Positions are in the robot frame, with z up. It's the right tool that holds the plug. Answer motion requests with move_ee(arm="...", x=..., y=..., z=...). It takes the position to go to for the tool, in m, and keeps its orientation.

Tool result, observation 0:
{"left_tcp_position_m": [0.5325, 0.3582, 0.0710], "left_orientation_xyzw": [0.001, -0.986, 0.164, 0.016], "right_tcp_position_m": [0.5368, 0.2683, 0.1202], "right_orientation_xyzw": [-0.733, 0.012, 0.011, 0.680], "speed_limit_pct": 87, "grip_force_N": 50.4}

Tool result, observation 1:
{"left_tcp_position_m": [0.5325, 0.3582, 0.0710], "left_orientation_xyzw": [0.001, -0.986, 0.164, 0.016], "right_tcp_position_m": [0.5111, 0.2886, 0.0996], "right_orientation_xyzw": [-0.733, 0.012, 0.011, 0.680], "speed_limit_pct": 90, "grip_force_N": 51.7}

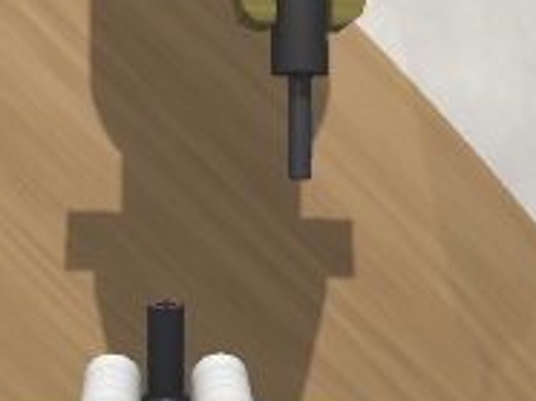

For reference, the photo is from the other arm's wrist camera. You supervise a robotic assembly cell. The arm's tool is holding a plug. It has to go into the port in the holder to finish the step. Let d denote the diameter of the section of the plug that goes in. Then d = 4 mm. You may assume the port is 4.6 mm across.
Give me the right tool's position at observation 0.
[0.5368, 0.2683, 0.1202]
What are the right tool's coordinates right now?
[0.5111, 0.2886, 0.0996]
